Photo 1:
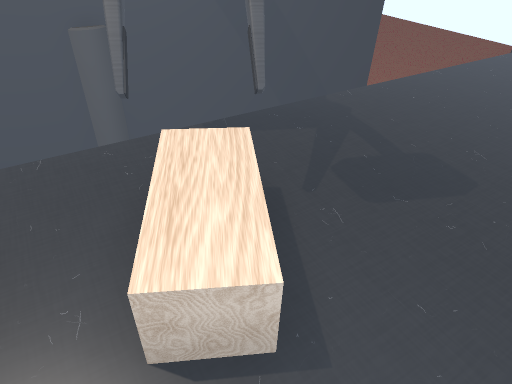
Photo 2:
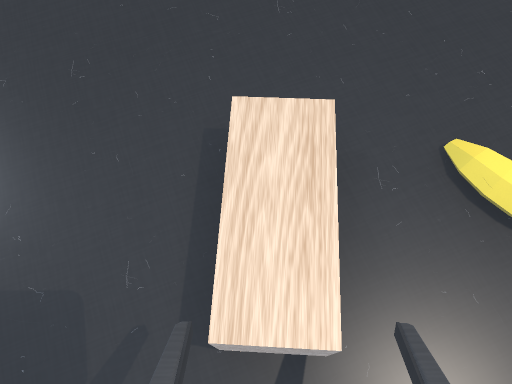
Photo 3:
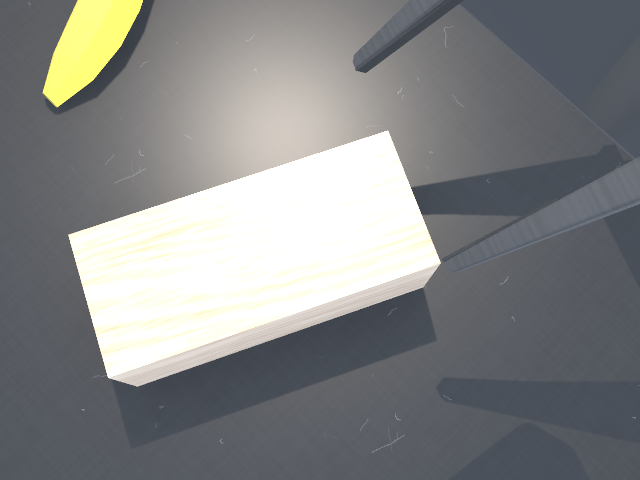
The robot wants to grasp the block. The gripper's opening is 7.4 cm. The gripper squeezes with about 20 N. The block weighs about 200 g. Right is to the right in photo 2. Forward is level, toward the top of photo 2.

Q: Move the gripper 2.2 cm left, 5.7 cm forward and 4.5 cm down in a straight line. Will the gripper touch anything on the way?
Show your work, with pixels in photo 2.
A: Path of the gripper's tip: (293, 327) to (241, 223)
Height above the table: 7.2 cm to 2.7 cm
After 4.6 cm, a finger hits the block at (338, 251).
Answer: Yes
